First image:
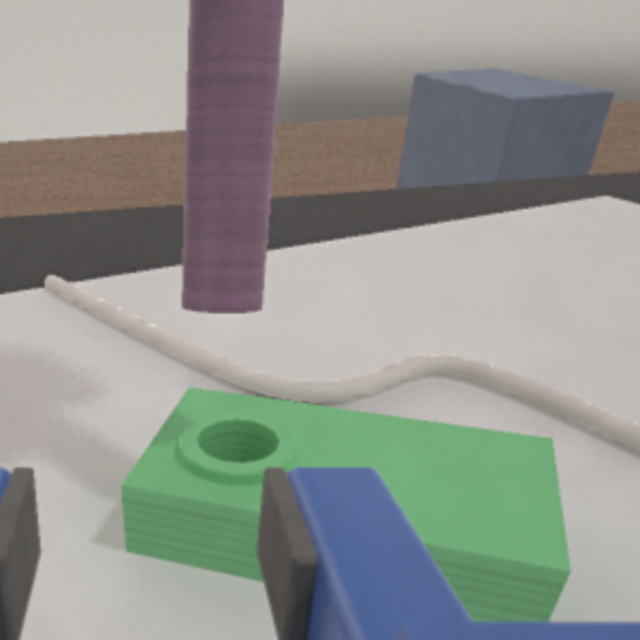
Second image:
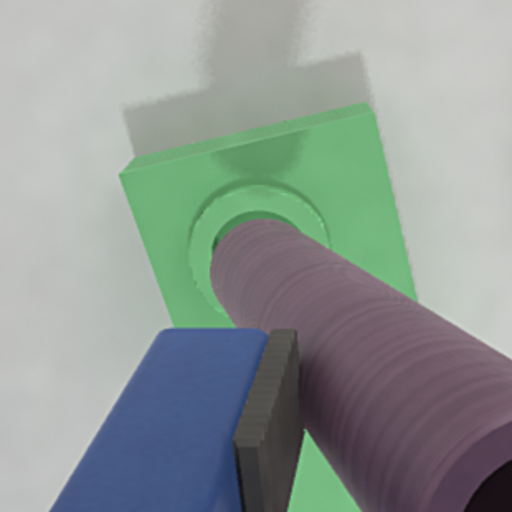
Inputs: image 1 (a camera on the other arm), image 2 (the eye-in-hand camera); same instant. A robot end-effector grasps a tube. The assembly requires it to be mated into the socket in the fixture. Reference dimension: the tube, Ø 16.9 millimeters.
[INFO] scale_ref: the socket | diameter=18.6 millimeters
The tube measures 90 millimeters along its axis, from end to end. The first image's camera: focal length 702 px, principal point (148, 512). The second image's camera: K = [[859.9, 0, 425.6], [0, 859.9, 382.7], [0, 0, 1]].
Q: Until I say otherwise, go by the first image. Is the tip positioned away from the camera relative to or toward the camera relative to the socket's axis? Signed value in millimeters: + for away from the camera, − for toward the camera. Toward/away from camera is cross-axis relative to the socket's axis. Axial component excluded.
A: 4

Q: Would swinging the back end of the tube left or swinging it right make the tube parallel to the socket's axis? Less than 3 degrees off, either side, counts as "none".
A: none

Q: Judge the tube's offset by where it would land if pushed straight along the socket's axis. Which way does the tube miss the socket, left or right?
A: left

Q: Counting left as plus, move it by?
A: -5 mm

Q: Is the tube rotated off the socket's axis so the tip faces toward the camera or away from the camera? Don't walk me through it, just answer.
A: toward
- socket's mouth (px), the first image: (237, 440)
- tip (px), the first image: (221, 307)
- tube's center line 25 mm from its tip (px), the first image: (228, 174)
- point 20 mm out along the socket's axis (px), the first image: (241, 359)
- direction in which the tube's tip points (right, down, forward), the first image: [-0.01, 0.91, 0.41]
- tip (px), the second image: (264, 273)
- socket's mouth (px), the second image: (261, 259)
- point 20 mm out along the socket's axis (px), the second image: (257, 291)
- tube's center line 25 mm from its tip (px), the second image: (301, 307)
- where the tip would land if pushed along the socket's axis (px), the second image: (268, 227)
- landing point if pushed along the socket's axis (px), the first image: (218, 429)

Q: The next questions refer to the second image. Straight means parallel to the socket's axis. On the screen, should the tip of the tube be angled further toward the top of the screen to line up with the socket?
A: Yes

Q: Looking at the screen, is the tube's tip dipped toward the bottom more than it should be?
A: Yes
